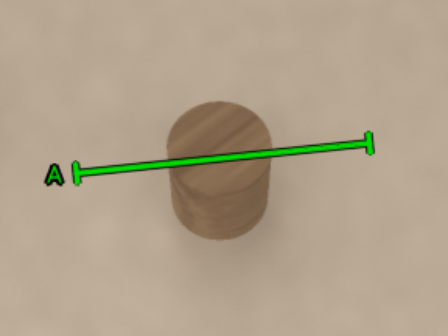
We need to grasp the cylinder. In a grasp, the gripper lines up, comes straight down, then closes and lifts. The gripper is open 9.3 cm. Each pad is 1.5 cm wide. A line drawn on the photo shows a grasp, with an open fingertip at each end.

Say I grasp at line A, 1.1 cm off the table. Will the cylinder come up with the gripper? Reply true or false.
true
